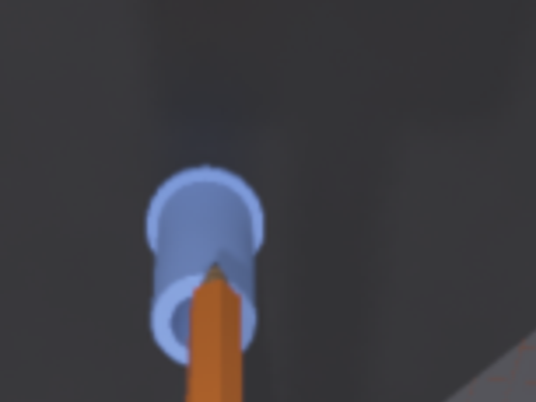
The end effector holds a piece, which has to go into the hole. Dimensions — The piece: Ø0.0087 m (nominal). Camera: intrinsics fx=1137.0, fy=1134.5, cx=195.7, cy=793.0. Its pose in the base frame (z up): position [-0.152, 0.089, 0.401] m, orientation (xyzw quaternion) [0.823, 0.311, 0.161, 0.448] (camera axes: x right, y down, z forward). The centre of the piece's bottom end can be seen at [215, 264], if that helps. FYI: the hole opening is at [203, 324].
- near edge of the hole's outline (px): [203, 293]
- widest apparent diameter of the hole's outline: 67 px
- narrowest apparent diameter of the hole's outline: 59 px
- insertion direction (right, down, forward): [0.01, -0.84, 0.55]
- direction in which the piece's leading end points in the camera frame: [0.01, -0.84, 0.55]
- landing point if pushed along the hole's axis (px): [215, 234]
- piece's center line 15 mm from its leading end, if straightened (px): [214, 320]

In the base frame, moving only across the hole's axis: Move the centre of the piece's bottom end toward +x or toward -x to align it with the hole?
+x

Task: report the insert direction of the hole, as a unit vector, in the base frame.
[0.00, 0.00, -1.00]

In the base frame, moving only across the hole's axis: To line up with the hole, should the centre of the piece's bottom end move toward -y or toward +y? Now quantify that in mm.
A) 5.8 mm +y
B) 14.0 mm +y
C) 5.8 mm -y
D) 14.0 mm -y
D

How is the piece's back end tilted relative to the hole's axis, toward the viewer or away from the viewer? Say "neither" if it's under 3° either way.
neither

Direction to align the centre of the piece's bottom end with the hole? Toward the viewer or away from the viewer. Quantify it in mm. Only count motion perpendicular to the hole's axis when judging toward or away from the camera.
away, 16.8 mm

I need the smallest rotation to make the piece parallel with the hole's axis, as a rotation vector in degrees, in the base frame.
[0, 0, 0]
